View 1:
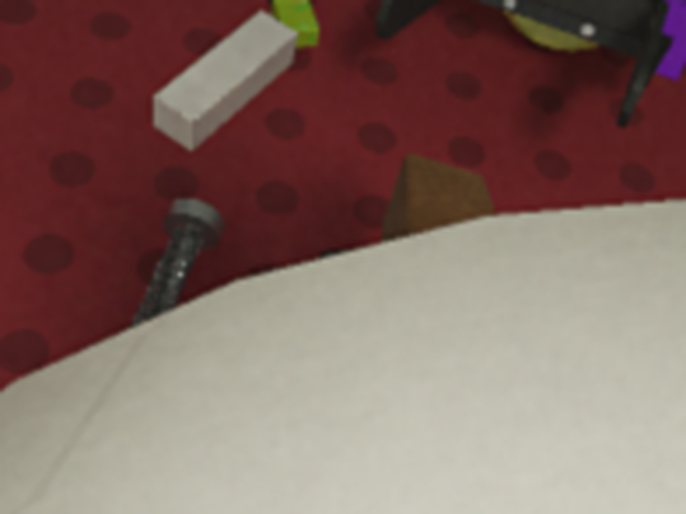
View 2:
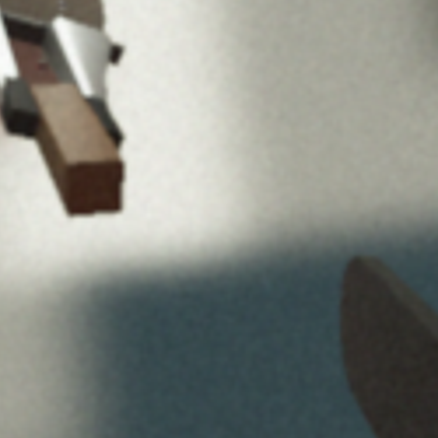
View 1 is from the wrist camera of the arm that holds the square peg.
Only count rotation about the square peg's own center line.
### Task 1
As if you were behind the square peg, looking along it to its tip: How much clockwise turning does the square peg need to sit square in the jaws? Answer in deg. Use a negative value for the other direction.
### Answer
-17.1

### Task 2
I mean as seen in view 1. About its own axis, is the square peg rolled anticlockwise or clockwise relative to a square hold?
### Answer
clockwise

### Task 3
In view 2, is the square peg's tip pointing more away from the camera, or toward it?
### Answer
toward

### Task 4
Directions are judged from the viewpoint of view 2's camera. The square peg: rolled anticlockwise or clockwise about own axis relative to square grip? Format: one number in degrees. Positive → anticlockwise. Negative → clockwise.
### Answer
17.1

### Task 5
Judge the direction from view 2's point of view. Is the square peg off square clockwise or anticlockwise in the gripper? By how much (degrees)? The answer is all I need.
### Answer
anticlockwise, 17.1°
